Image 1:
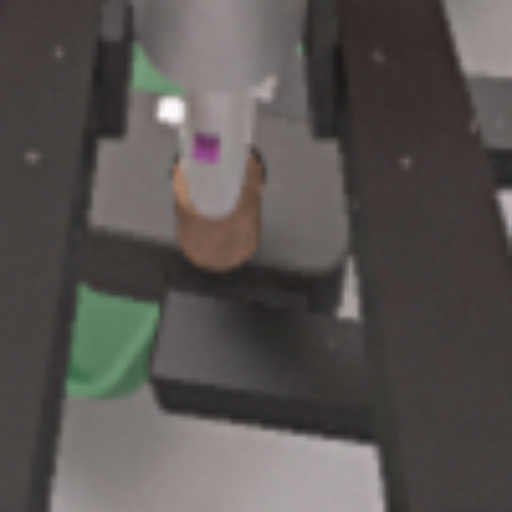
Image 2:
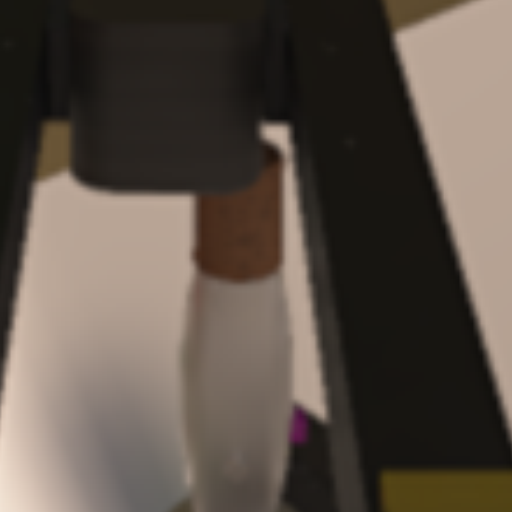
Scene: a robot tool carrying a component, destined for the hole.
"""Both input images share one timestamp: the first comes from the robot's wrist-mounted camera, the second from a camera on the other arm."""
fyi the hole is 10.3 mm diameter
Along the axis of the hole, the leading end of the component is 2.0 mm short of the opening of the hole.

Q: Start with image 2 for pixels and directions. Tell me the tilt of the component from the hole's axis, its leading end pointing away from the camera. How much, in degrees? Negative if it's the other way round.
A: -1
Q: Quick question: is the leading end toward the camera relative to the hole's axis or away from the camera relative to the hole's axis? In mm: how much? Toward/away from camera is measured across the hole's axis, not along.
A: 1 mm toward
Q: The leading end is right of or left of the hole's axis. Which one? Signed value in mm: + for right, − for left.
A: 7
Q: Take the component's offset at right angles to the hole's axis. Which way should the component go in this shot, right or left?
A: It should go left.
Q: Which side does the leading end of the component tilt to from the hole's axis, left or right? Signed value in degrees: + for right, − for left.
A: 0
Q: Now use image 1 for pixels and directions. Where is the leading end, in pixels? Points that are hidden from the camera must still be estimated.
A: (218, 229)
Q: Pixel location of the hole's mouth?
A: (219, 174)
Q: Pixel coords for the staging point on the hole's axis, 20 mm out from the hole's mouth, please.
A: (223, 79)
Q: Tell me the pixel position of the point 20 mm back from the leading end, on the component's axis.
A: (218, 135)
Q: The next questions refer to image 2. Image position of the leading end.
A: (239, 152)
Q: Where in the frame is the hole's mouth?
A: (164, 126)
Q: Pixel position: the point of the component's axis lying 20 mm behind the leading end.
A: (236, 343)
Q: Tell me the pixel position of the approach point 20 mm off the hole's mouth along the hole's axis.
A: (162, 318)
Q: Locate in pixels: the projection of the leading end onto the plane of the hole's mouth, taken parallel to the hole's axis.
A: (239, 132)
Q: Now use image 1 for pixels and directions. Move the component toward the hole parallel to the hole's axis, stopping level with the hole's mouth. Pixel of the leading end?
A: (217, 238)
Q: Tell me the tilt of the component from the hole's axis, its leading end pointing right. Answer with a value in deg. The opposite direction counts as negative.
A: 1
